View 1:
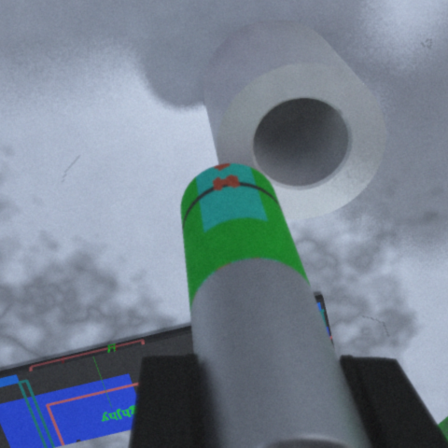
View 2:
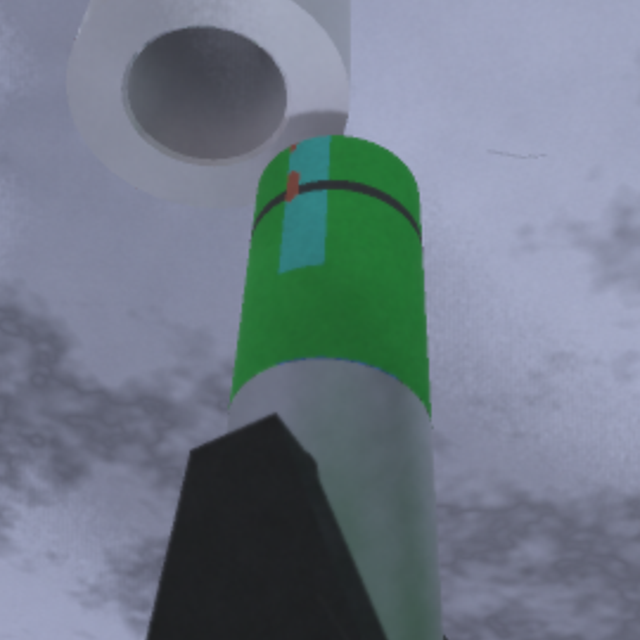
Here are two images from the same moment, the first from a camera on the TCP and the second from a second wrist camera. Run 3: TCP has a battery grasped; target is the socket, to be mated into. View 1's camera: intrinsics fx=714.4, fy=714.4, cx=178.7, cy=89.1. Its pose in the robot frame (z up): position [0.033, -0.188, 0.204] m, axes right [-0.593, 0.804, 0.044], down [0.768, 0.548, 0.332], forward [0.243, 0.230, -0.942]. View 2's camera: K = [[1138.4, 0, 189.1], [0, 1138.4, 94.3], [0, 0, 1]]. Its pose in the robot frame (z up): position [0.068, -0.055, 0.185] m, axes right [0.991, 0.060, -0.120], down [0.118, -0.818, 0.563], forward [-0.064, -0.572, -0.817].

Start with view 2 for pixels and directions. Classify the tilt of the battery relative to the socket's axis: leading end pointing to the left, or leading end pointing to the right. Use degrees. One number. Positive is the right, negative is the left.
1

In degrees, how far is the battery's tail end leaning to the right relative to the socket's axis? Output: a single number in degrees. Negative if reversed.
-1

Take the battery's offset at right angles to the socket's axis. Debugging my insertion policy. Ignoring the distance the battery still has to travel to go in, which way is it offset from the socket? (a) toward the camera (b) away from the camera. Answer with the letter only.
b

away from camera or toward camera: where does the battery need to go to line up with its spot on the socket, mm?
toward camera, 6.7 mm

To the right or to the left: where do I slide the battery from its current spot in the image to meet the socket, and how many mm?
To the left, 16.1 mm

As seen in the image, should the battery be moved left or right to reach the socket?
Left

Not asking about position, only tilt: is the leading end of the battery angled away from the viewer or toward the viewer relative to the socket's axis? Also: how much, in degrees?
0°

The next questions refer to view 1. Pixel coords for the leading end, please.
(228,206)

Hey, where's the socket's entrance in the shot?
(301,144)

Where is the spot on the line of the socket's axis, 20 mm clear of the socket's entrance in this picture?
(325,192)

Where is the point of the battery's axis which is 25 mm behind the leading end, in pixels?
(246,283)

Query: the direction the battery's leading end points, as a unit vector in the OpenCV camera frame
[-0.04, -0.32, 0.95]

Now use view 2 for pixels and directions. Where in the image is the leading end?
(337,197)

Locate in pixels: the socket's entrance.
(206,98)

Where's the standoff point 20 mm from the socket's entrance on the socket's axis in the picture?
(184,209)

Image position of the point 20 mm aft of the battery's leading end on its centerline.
(332,327)

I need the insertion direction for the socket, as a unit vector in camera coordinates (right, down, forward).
[0.12, -0.56, 0.82]

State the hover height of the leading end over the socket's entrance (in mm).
7.3

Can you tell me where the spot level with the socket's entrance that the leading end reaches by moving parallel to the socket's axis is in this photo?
(338,158)

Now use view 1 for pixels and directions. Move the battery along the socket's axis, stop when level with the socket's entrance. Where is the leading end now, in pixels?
(224,188)

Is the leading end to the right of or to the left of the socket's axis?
left

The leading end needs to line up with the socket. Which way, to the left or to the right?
right
